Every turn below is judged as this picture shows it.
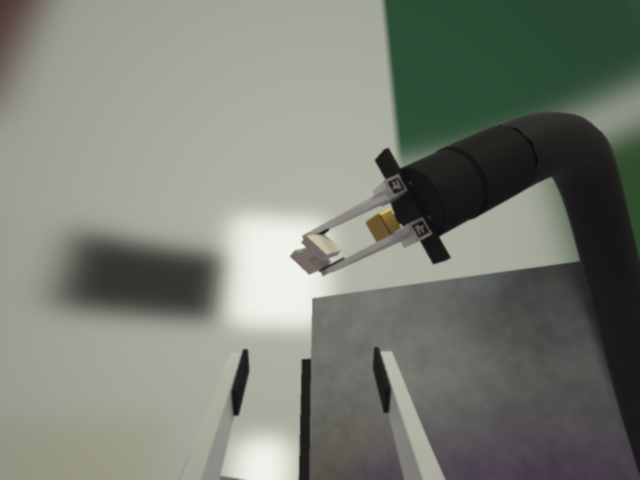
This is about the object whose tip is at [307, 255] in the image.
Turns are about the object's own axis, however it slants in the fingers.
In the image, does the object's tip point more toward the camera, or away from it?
Toward

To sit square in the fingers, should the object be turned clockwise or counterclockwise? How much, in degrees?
Clockwise, 20°

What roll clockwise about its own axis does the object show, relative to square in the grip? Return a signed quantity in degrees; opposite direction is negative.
-20
